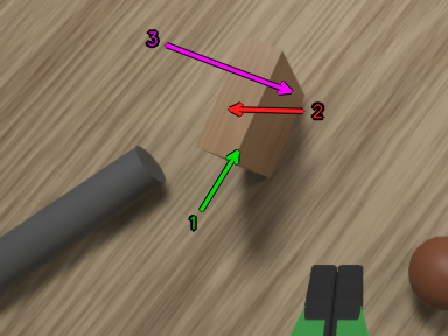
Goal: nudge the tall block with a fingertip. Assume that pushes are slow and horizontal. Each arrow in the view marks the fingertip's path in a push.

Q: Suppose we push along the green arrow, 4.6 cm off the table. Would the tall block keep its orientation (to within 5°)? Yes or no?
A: Yes
